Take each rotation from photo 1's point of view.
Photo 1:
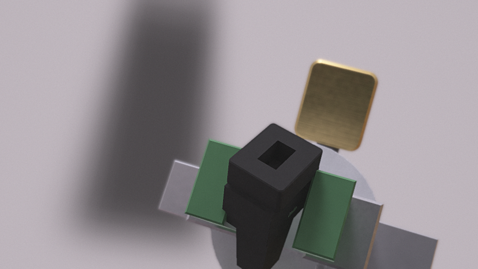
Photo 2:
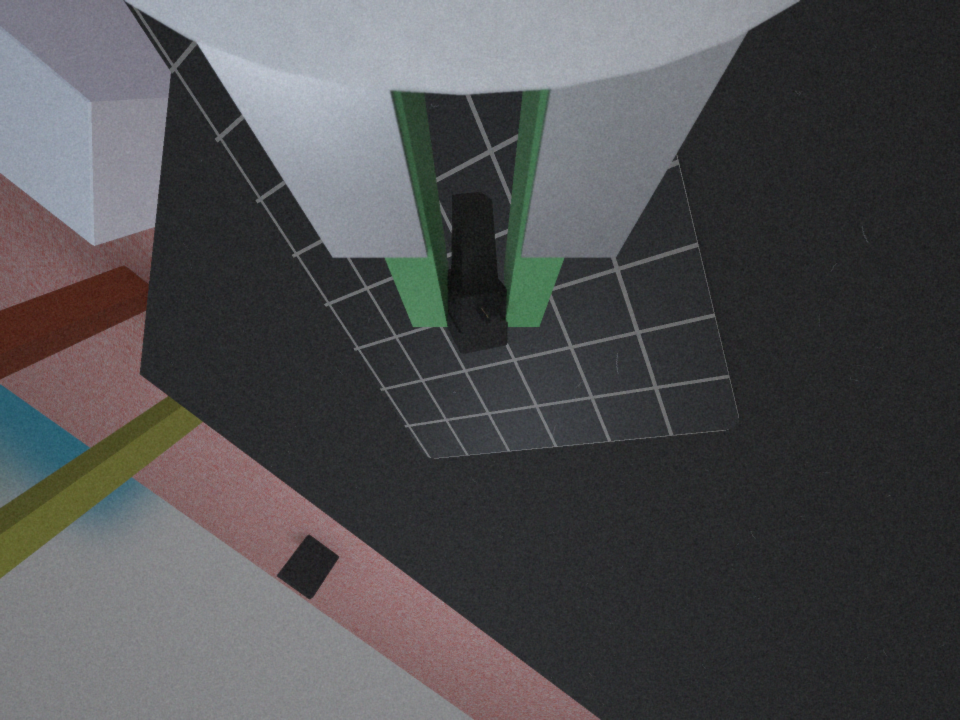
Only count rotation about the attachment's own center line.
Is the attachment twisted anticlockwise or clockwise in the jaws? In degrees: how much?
17.9 degrees clockwise

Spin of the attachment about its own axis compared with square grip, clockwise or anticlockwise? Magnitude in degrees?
17.9 degrees clockwise
